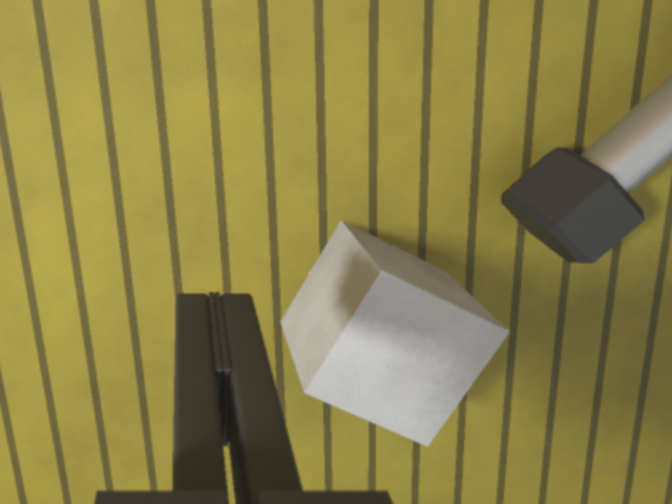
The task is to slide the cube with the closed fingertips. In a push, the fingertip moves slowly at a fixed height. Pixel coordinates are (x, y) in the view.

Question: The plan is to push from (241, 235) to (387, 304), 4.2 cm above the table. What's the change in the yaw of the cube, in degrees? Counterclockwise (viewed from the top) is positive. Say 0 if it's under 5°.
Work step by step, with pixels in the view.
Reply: In the view, it goes mostly right.
The center of mass is at (381, 326). Projected to the push's height, it's at (390, 340).
The push's line passes above the center of mass.
Pushing right, above the center of mass, turns it clockwise.
Answer: -21
